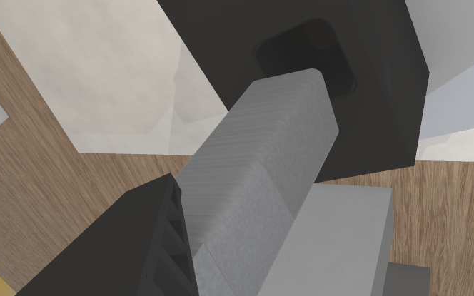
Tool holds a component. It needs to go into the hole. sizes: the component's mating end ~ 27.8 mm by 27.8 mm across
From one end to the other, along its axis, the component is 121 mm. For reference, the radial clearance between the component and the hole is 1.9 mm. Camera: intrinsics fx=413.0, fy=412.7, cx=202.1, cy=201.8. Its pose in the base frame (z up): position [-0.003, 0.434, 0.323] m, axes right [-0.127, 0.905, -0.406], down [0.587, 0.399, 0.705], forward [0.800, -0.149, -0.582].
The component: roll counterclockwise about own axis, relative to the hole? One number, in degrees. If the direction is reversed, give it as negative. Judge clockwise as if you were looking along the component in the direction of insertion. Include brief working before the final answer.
Across its tip, its midline runs from [281, 74] to [305, 140]
Matched to the hole, that would run from [277, 76] to [309, 139]
So it's rolled about 7° clockwise
So: -7
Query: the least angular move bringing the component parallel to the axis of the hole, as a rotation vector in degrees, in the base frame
[-4, 1, 0]
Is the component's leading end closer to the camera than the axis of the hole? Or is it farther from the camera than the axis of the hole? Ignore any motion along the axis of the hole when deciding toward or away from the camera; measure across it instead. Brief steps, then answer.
Tip at [293, 109], hole at [302, 70]
Gap along the axis ≈ 18.2 mm
Pushed straight in, it lands at [306, 82]
Its miss has a component of 9.7 px farther from the camera
Scale that way ≈ 2.31 px/mm
Offset = 9.7 / 2.31 = 4.2 mm
So: Farther
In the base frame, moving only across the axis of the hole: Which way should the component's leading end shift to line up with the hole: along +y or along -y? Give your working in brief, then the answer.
Move right ≈ -3.5 mm, along [0.08, 1.00, 0.00]
Move farther from the camera ≈ -4.2 mm, along [1.00, -0.08, 0.00]
y: -3.5 × 1.0 + -4.2 × -0.08 = -3.2 mm
So: -y
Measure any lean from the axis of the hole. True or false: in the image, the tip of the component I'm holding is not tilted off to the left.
True
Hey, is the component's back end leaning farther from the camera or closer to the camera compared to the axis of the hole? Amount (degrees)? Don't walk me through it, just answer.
0°
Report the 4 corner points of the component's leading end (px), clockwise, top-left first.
[247, 82], [319, 66], [341, 137], [273, 143]
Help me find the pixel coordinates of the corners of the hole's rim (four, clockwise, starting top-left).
[249, 49], [324, 14], [358, 91], [285, 114]
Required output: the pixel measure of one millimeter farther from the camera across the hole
2.4
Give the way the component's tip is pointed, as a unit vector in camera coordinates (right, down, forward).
[0.47, -0.66, 0.58]
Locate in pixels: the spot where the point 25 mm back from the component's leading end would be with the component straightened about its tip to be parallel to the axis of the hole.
[272, 152]
